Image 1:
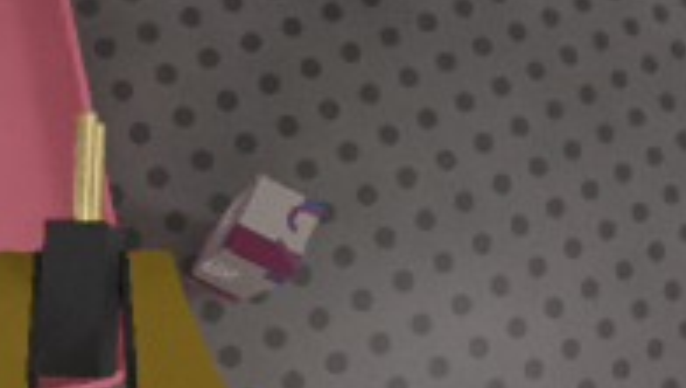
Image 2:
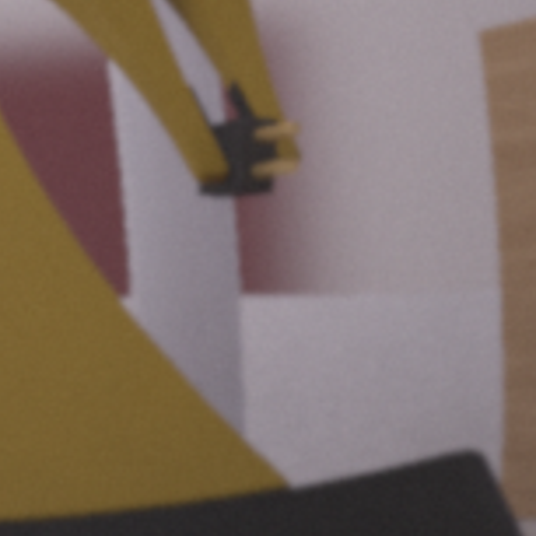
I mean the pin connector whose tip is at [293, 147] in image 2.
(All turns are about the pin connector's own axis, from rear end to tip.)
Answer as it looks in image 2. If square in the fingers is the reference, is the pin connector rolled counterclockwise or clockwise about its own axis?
clockwise
